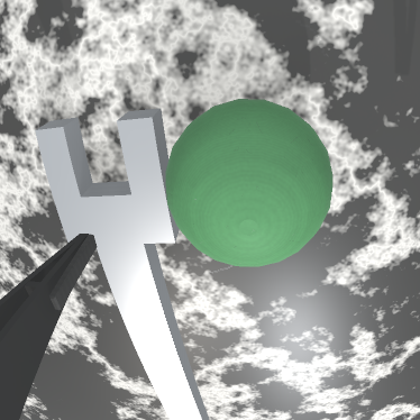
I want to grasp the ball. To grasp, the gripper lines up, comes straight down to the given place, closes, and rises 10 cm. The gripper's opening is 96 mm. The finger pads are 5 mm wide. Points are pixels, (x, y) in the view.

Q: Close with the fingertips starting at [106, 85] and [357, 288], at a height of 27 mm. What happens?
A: It's held firmly, and lifts cleanly.
